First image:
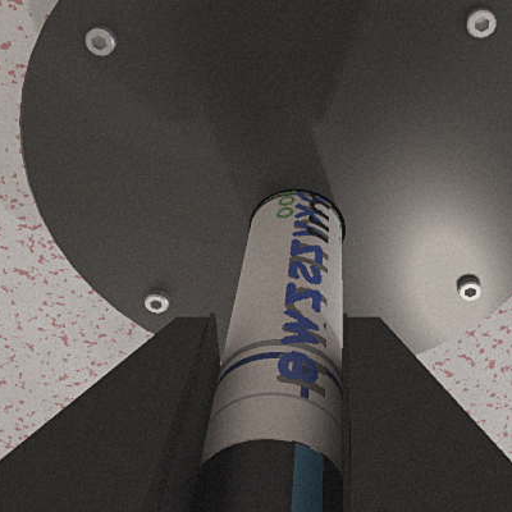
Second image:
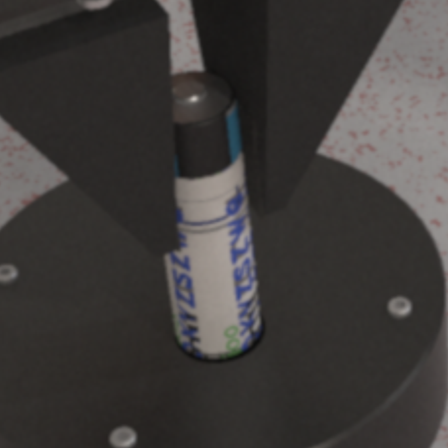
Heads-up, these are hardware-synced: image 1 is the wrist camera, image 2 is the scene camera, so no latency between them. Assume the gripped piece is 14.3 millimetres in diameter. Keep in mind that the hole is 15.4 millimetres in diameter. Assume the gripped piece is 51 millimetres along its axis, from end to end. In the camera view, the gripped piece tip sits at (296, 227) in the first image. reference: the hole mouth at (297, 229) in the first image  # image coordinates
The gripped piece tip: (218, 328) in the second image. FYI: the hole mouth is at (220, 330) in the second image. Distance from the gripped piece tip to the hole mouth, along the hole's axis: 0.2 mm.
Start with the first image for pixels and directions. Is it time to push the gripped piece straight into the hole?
Yes. It's lined up and straight, so slide it straight in.
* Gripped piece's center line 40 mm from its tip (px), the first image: (269, 497)
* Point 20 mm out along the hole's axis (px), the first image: (287, 331)
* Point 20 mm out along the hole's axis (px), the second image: (209, 243)
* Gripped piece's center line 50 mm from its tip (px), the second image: (189, 96)
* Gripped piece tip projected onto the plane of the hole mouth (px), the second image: (218, 329)
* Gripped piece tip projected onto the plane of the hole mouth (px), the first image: (296, 227)
